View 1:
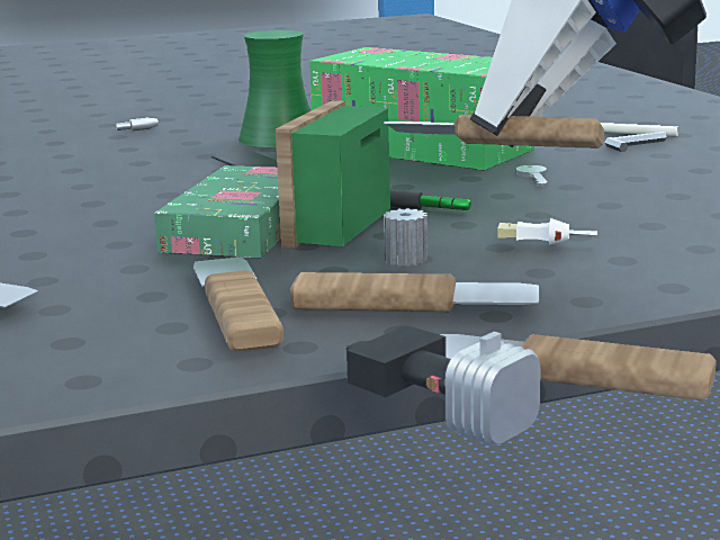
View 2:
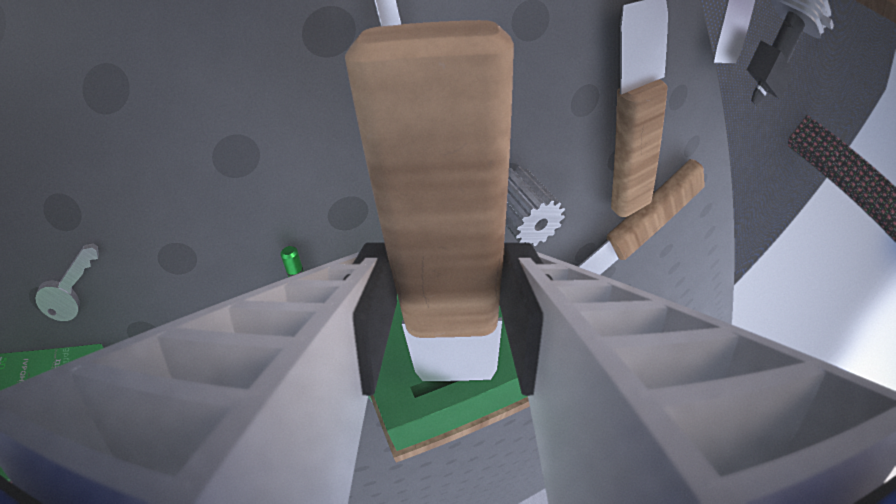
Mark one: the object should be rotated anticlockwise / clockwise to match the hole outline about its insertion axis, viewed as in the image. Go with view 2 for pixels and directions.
anticlockwise
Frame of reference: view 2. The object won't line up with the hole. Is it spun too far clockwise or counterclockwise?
It's spun 24° too far clockwise.
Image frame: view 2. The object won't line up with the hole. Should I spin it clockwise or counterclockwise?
Spin it 24° counterclockwise.
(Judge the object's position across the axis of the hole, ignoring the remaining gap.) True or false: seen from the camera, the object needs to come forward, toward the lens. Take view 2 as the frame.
False
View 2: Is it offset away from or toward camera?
Toward
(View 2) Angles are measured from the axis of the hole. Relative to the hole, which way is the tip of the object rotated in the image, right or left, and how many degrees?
Right, 2 degrees
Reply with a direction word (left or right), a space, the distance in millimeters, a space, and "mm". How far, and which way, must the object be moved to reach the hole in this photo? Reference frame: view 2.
left 2 mm
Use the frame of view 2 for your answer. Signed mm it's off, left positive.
-2 mm
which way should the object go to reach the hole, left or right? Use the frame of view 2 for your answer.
left
